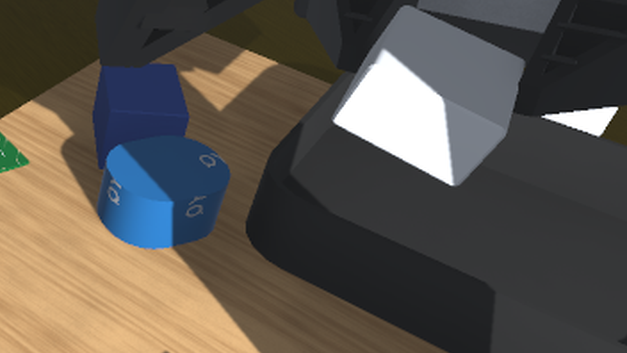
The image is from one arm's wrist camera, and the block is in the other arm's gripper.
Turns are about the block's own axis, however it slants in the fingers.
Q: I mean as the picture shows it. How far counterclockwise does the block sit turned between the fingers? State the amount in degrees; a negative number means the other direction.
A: -19
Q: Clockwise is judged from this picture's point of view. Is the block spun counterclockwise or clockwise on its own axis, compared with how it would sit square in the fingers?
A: Clockwise
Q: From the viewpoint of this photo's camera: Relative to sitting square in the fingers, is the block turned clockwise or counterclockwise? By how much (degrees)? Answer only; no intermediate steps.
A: Clockwise, 19 degrees
